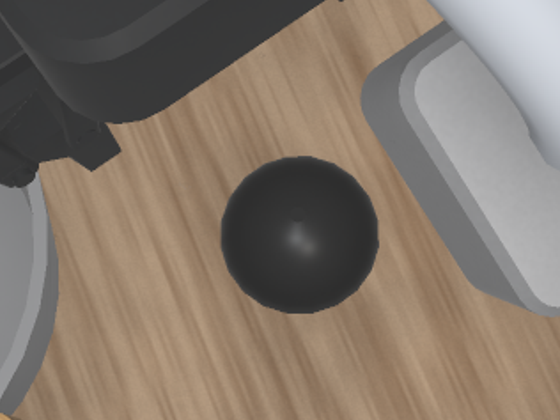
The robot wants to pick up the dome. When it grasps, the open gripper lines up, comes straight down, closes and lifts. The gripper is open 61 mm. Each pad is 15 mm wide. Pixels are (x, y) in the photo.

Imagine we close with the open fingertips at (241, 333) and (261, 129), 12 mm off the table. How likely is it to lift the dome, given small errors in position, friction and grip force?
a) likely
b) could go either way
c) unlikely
b
